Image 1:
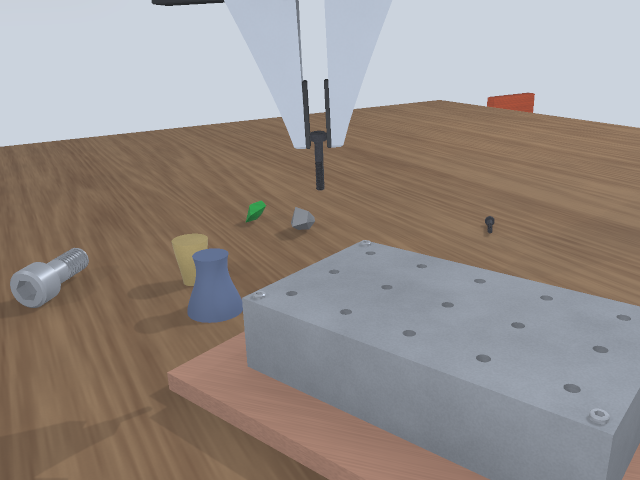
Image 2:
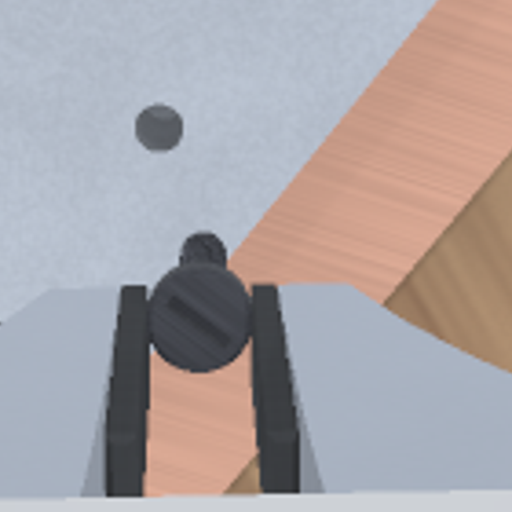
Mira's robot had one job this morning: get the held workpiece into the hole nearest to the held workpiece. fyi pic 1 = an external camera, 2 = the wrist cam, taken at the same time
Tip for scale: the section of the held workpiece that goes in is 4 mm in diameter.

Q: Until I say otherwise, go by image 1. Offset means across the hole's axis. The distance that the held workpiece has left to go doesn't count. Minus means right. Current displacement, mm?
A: 5.4 mm

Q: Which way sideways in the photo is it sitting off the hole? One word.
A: left

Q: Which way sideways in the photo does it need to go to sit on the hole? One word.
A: right

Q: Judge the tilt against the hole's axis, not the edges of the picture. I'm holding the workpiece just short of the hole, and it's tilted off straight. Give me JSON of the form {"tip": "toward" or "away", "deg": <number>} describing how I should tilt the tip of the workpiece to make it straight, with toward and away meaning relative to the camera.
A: {"tip": "toward", "deg": 6}

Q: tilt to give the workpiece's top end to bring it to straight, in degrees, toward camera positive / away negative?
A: -6°

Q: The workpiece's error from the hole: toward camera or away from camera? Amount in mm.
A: Away from camera, 1.7 mm.
